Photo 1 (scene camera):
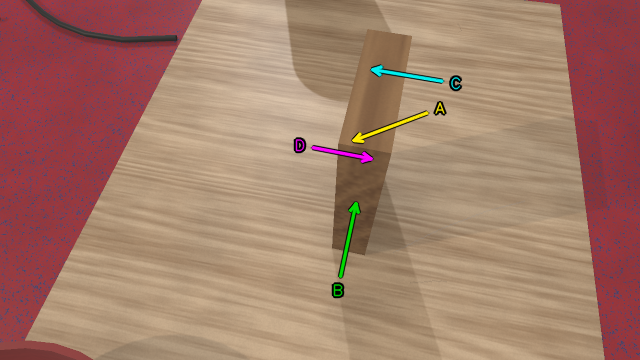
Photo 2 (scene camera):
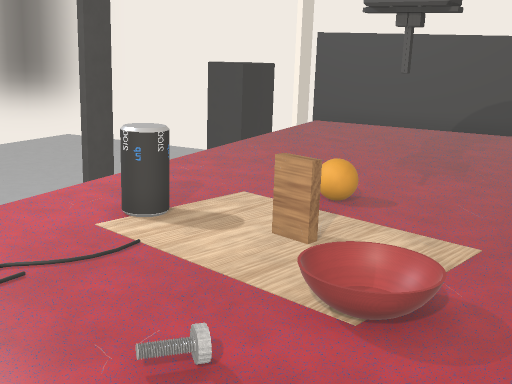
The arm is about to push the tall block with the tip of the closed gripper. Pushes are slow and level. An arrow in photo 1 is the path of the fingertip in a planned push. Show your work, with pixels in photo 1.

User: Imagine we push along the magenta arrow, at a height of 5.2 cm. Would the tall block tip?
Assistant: Center of mass: [365, 158]
Path: [313, 147] to [370, 158]
The push is 5.2 cm up, and the edge of the base is 0.9 cm past the center of mass.
Tipping takes table friction over about 0.2, and most tables have more.
Answer: Yes
